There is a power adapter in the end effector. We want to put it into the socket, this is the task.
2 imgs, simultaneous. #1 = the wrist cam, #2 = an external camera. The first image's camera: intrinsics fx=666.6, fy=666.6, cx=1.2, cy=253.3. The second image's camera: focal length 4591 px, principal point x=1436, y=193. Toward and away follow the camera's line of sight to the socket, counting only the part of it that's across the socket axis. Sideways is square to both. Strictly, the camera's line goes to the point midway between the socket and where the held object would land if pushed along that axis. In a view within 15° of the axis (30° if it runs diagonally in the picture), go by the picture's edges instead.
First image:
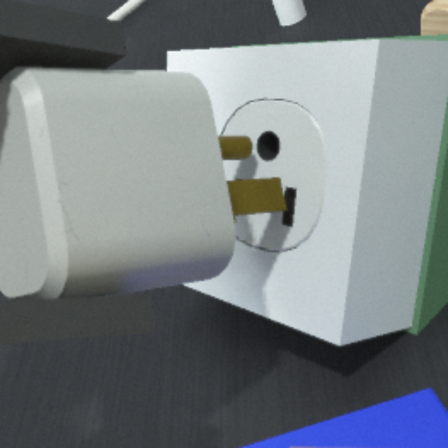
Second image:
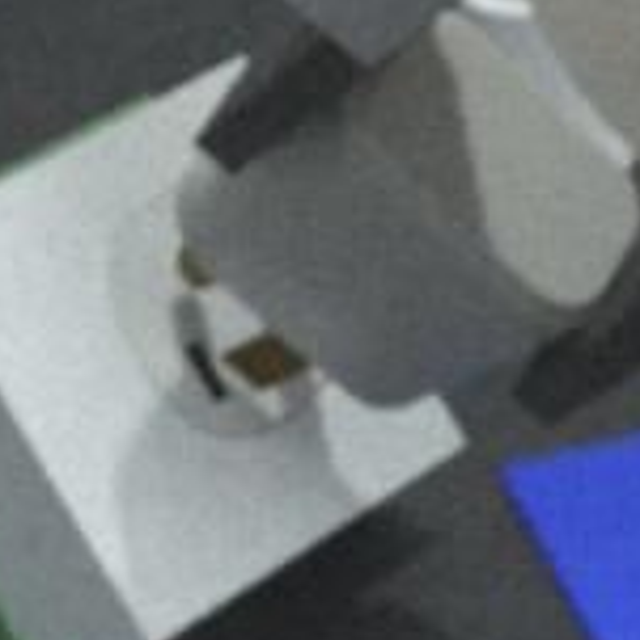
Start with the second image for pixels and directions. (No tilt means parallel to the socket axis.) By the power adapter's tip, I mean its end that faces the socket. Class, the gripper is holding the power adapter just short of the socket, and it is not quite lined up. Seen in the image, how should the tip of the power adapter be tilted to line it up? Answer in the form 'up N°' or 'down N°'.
up 2°
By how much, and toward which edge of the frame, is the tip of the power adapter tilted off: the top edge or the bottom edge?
2° toward the bottom edge
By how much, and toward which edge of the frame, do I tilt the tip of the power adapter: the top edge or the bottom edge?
2° toward the top edge
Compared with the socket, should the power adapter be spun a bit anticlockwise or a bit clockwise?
clockwise
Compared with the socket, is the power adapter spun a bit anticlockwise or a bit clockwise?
anticlockwise
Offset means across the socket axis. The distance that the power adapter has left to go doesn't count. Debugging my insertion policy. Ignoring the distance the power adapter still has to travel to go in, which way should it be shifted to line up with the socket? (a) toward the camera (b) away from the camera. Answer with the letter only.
b
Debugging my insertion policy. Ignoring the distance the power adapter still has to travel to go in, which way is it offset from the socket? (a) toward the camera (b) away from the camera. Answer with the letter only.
a
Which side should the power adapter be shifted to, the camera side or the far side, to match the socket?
The far side, 0.8 mm.
